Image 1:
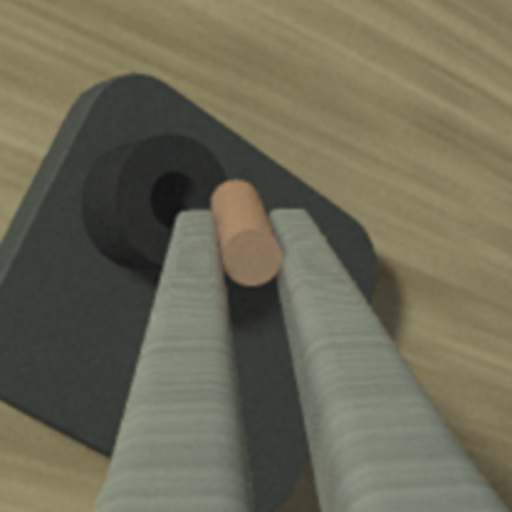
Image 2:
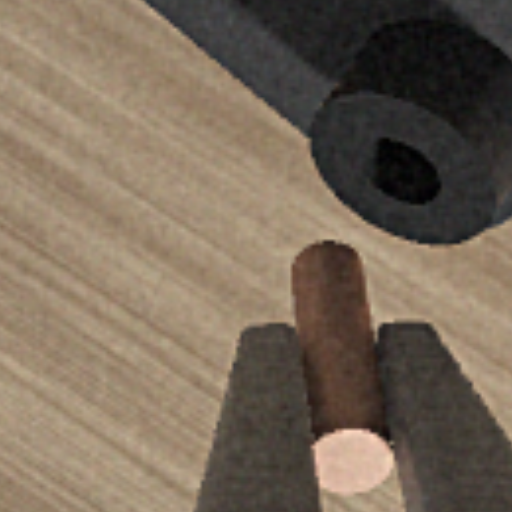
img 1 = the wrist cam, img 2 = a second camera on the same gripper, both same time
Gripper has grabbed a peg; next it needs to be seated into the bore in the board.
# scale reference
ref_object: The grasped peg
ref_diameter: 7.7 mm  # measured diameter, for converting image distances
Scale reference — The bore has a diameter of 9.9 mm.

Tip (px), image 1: (235, 204)
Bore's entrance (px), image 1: (175, 200)
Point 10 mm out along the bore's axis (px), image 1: (207, 195)
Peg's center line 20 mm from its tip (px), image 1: (246, 237)
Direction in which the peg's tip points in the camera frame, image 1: [0.01, -0.21, 0.98]
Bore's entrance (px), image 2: (400, 172)
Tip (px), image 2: (327, 271)
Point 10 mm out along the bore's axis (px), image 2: (360, 233)
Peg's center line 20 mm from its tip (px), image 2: (341, 391)
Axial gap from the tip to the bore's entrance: 17.8 mm
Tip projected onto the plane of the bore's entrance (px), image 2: (399, 158)
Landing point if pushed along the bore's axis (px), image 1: (176, 212)
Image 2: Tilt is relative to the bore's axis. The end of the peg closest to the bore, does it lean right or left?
It leans left.
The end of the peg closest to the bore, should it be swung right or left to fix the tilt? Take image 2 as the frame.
It should be swung right.
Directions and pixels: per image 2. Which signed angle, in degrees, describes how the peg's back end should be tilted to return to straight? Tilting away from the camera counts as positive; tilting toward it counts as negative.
+28°
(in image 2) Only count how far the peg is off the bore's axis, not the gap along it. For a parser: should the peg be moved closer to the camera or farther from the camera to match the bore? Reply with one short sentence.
It should be moved farther from the camera.
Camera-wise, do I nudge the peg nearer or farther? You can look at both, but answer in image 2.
farther
